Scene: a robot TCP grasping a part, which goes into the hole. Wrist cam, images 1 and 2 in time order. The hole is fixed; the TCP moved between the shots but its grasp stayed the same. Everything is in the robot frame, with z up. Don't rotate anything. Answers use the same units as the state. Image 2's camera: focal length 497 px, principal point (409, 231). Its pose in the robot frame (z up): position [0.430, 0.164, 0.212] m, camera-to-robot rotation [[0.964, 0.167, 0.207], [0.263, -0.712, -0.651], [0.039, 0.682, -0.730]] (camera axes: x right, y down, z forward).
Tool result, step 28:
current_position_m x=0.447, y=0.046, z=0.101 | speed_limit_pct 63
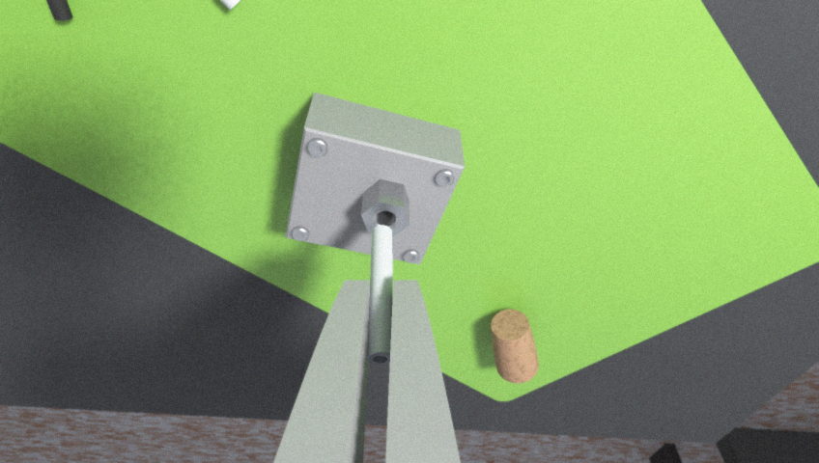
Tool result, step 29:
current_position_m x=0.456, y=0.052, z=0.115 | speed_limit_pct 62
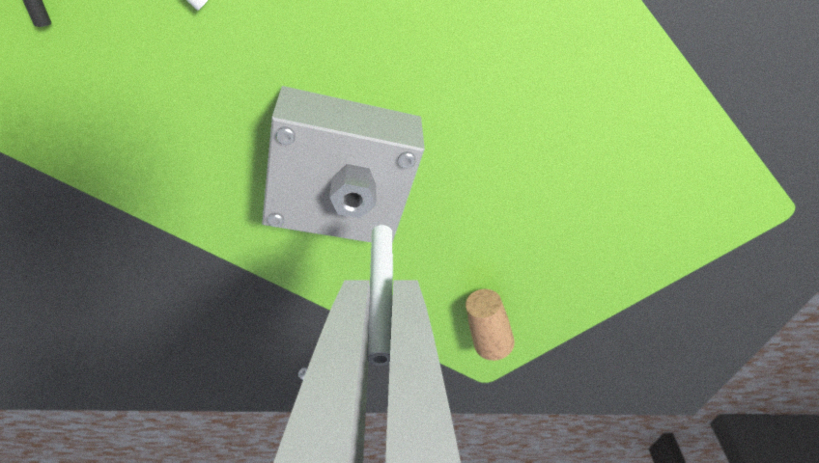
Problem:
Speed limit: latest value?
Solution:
62%

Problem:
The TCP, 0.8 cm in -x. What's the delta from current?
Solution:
x=-0.008, y=0.000, z=0.000

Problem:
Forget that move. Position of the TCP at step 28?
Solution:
x=0.447, y=0.046, z=0.101

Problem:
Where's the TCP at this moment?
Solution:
x=0.456, y=0.052, z=0.115
